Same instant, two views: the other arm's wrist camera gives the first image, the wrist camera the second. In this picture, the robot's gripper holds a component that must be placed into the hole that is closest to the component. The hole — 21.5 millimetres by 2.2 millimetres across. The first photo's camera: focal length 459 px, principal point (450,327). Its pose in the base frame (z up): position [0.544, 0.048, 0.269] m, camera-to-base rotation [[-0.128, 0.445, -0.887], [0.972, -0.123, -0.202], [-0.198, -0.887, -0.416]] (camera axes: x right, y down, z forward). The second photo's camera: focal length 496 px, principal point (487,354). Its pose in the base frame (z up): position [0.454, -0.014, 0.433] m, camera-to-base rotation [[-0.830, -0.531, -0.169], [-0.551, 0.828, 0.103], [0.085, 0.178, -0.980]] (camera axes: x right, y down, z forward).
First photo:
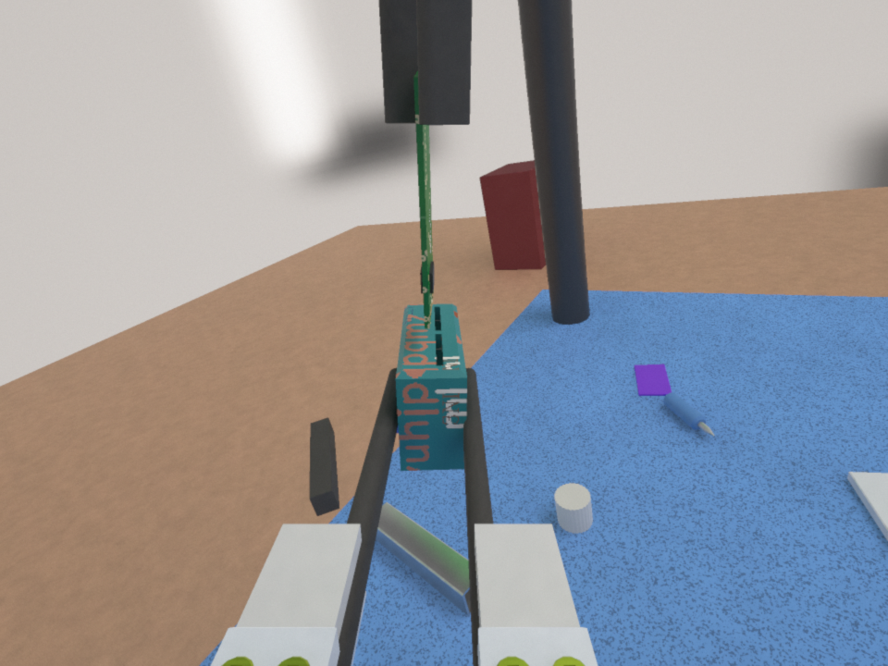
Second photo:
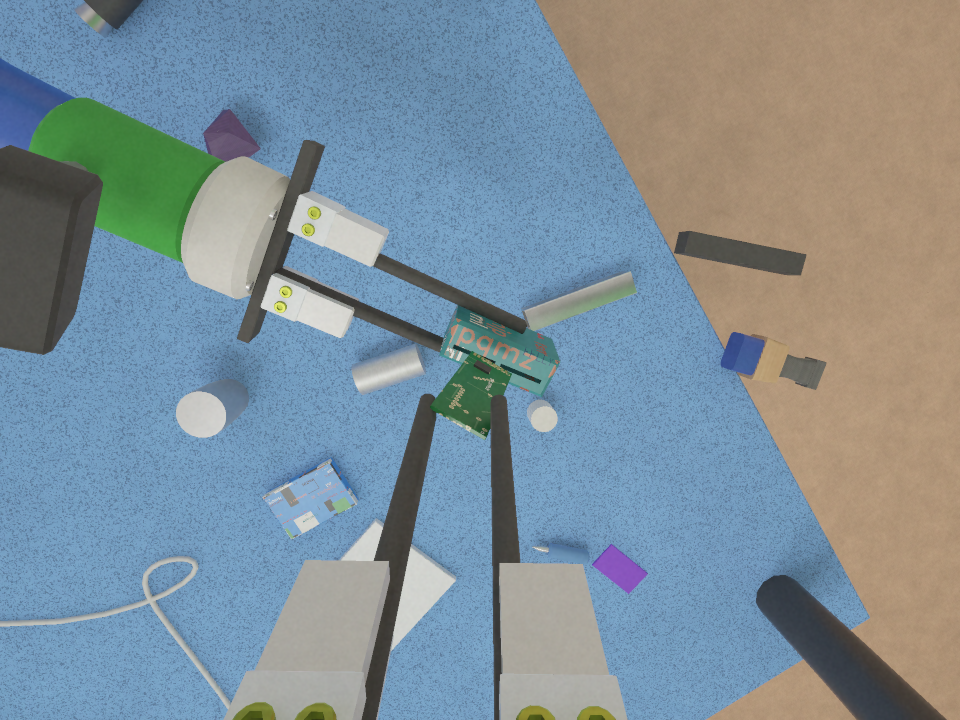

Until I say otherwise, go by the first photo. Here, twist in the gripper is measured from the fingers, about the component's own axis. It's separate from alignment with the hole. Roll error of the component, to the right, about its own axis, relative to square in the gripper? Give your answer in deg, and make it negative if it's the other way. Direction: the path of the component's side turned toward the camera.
-27
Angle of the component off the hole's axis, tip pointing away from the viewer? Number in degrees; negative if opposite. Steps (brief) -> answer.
If it were straight, the component would be seen about 67° from end-on
It's seen about 56° from end-on
Its back end leans 67 - 56 = 11° toward the viewer, so its tip points away from the viewer
Final answer: 11
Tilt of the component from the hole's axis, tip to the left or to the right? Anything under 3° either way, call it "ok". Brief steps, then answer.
Tip at (429,310)
50 mm back along its center line: (423,147)
If it were straight, that would be at (426,141)
The difference has a component of 2.3 px to the left
At about 3.78 px/mm, that's 2.3 / 3.78 = 0.6 mm
Its back end leans asin(0.6 / 50) = 1° that way, so its tip points to the right
Final answer: ok
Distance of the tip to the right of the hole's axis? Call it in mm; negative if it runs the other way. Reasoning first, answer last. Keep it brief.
Tip at (429,310), hole at (439,348)
Gap along the axis ≈ 10.1 mm
Pushed straight in, it lands at (429,338)
Its miss has a component of 9.2 px to the left
Scale that way ≈ 3.11 px/mm
Offset = 9.2 / 3.11 = 3.0 mm
Final answer: -3.0
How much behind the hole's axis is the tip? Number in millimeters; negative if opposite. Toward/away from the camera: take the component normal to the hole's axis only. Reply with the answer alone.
7.4
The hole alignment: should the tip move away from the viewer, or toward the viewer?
Toward
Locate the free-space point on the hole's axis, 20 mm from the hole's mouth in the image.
(438,288)
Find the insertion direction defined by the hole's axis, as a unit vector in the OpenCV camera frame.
[0.00, 0.91, 0.42]
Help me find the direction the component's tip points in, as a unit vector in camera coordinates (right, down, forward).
[0.00, 0.81, 0.59]
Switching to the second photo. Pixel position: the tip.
(491,363)
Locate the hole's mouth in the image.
(474,354)
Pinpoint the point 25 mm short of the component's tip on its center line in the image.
(481,381)
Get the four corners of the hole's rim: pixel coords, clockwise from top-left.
(454,344), (496,361), (494,365), (452,348)
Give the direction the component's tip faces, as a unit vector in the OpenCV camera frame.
[0.17, -0.27, 0.95]
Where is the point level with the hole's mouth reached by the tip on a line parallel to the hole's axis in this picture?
(491,355)
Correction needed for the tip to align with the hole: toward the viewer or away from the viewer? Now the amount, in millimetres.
0.2 mm toward
